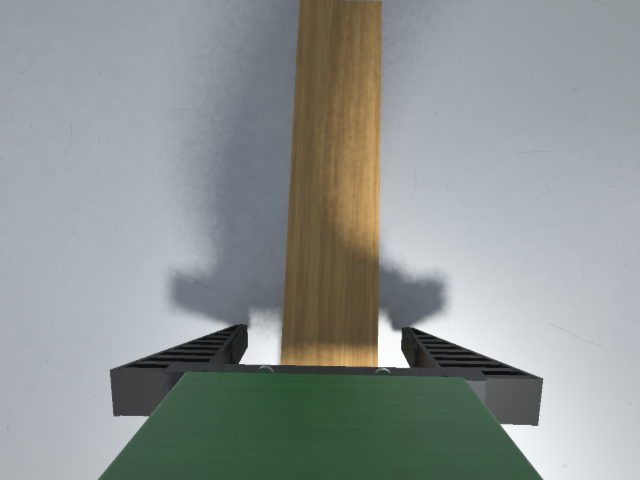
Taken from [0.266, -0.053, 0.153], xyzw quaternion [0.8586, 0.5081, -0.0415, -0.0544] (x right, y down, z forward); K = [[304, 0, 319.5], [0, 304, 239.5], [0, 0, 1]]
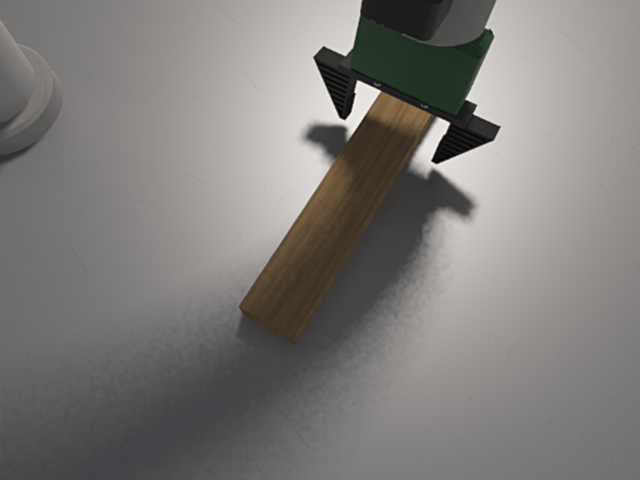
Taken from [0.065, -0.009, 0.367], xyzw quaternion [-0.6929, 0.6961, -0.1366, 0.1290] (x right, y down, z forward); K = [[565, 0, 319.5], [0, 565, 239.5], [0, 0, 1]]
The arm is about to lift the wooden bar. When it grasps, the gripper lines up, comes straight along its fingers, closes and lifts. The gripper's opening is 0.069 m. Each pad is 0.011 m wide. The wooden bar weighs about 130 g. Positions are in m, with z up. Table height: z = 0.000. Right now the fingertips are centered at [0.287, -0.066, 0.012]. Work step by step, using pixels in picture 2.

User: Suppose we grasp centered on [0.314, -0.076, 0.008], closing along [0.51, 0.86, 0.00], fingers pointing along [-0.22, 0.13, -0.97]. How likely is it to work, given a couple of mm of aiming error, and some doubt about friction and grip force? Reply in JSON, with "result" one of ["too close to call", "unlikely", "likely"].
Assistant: Open fingertips: [361, 89] and [442, 128]
Their height above the table: 0.008 m
Way in: clear.
The fingers overlap it by 0.013 m from their tips.
Width at the pads: 0.040 m
Once gripped, the pads press on it head-on.
Weight: about 130 g
Center of mass: [366, 168]
The pads can hold that.
Answer: {"result": "likely"}
